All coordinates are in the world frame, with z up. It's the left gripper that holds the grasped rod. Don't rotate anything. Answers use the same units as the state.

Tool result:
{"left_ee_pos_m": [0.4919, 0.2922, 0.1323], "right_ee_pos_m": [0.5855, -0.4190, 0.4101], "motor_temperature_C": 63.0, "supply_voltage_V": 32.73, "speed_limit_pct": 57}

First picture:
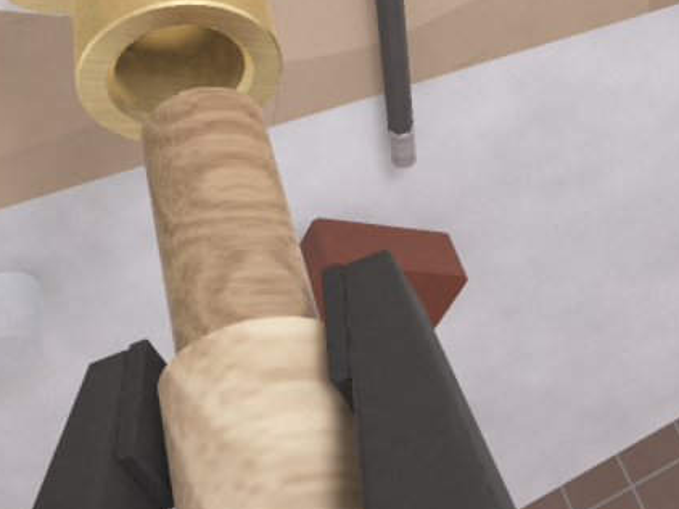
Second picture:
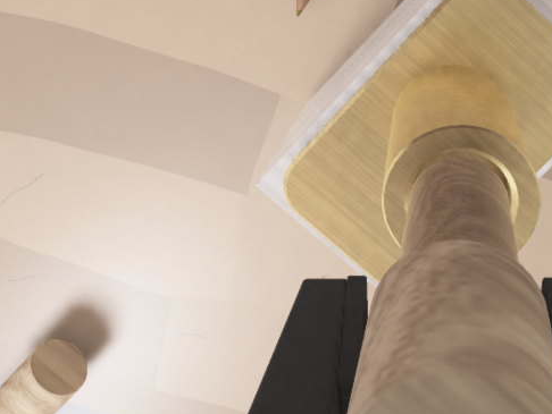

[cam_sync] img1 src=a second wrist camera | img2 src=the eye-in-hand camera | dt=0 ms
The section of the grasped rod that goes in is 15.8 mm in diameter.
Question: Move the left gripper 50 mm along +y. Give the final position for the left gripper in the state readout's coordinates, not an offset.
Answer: [0.4919, 0.3422, 0.1323]
